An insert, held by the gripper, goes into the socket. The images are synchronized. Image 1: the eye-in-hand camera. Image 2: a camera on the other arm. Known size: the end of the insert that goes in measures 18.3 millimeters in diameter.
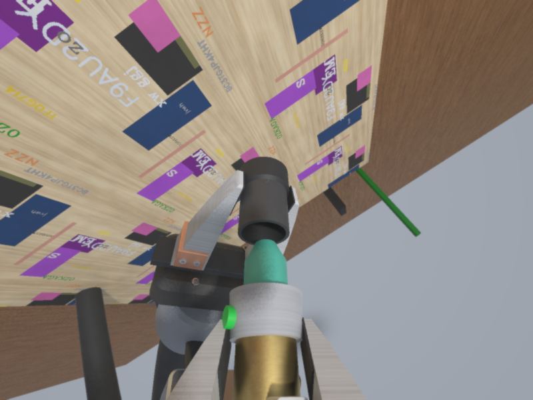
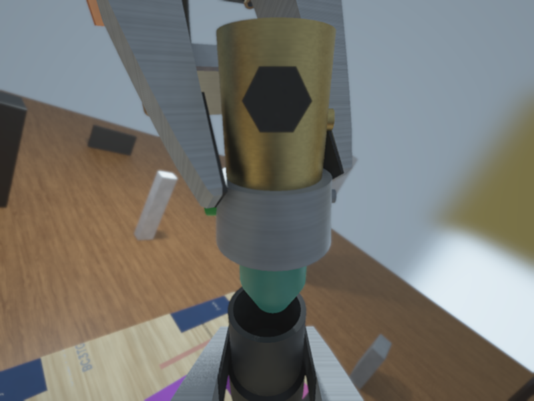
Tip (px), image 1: [265, 244]
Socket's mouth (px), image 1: [263, 234]
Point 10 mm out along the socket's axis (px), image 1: [263, 254]
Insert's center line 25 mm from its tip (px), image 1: [265, 301]
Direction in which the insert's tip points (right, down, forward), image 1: [-0.01, -0.79, 0.62]
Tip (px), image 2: [272, 299]
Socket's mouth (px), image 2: [267, 306]
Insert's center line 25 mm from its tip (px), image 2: [273, 225]
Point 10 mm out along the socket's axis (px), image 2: [267, 280]
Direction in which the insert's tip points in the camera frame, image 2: [0.00, 0.92, 0.40]
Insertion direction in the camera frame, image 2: [0.00, 0.92, 0.40]
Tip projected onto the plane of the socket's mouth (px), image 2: [272, 310]
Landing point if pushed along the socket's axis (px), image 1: [265, 236]
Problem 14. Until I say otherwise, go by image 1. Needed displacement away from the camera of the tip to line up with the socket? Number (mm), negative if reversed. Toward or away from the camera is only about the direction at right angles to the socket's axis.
-2.0
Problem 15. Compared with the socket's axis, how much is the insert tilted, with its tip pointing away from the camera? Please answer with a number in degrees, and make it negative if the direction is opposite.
0.0
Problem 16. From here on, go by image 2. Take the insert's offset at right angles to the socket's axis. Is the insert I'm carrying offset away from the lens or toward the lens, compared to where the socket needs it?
It's offset toward the lens.
